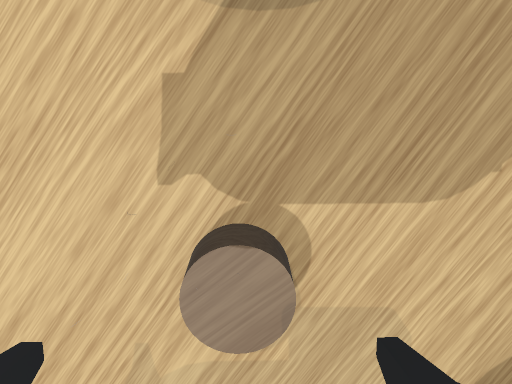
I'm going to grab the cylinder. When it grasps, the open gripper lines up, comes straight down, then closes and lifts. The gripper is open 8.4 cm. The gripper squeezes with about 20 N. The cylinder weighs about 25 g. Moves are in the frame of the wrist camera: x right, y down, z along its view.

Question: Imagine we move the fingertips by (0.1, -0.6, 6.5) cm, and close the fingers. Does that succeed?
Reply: Yes.

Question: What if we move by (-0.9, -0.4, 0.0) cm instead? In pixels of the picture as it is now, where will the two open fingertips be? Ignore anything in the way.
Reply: (7, 334) and (340, 330)

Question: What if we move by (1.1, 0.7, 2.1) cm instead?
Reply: (112, 349) and (395, 345)
